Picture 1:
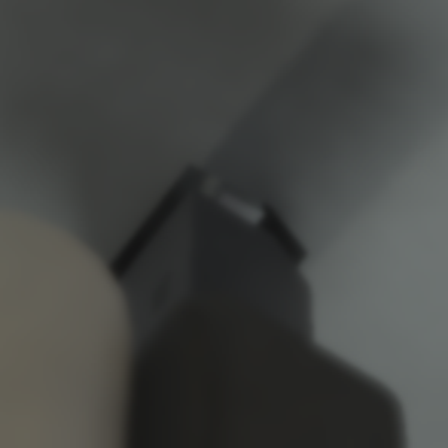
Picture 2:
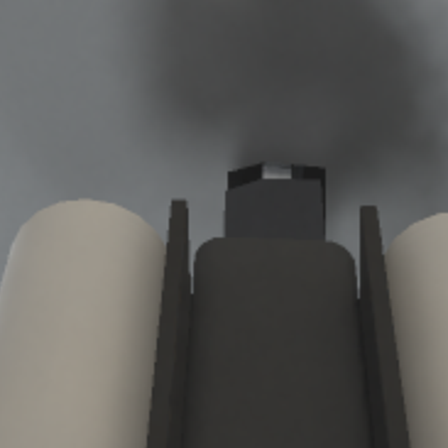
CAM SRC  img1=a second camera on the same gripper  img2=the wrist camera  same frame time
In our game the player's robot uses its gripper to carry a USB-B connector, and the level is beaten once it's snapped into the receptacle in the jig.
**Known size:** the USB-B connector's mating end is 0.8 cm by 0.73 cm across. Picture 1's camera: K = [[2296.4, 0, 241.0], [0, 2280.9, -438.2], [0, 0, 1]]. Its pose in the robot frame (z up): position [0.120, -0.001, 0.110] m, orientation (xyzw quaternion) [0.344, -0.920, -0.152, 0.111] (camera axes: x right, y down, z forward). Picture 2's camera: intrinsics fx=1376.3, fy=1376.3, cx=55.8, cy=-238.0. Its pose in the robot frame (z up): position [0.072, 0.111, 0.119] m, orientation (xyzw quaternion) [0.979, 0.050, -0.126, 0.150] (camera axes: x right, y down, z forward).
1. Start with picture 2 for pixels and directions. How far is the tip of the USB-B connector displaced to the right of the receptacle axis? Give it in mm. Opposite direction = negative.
0

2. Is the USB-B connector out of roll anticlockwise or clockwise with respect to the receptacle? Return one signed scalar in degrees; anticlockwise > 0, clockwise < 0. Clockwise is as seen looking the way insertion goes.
0

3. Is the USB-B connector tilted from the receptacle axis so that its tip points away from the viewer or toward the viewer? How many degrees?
1° away

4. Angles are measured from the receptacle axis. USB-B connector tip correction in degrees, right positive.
7

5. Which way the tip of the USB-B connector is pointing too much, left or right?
It points too much to the left.
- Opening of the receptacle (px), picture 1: [206, 263]
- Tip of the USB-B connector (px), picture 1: [210, 287]
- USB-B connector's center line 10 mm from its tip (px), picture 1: [206, 429]
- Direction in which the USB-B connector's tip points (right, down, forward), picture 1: [0.00, -0.29, 0.96]
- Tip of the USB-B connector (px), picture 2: [273, 221]
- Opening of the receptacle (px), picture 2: [276, 209]
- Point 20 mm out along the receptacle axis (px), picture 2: [241, 385]
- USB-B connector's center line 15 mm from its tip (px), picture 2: [275, 354]
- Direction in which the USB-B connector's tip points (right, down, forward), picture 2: [0.14, -0.29, 0.95]
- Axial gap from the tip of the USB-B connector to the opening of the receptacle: 2 mm
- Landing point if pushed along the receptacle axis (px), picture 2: [275, 209]
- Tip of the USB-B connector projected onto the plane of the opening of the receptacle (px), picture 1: [206, 263]

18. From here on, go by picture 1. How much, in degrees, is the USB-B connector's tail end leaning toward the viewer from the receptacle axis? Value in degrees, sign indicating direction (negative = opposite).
5

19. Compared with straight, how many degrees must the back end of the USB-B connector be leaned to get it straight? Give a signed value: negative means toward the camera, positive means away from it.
+5°
